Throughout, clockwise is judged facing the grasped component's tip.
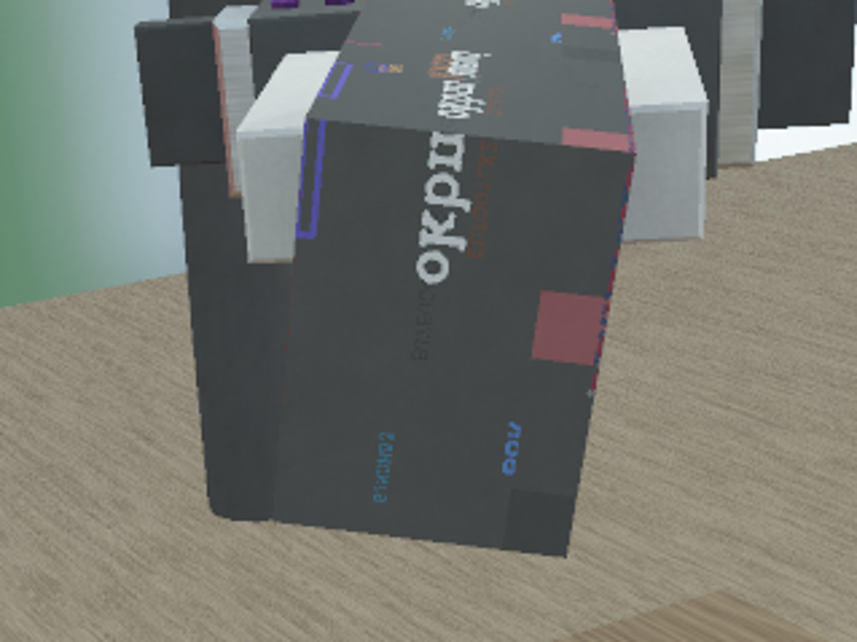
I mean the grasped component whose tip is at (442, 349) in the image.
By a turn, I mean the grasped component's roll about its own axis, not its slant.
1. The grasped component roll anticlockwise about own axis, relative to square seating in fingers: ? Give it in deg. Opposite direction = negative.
-9.4
